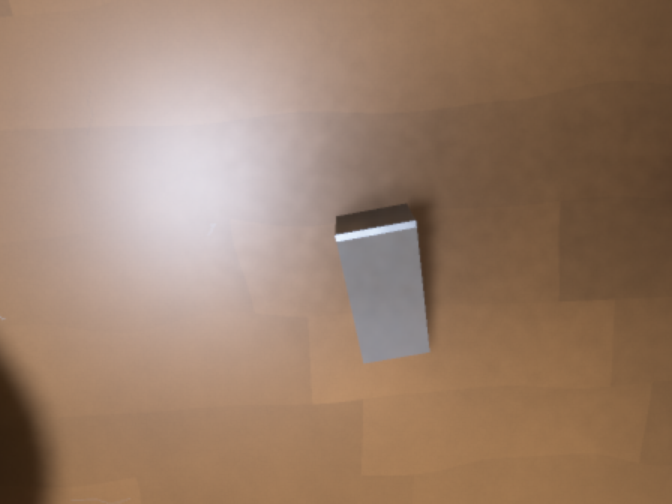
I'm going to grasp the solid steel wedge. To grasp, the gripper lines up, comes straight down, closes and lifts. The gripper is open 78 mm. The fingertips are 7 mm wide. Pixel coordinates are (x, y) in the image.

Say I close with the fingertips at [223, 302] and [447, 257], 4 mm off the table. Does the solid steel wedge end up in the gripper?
Yes
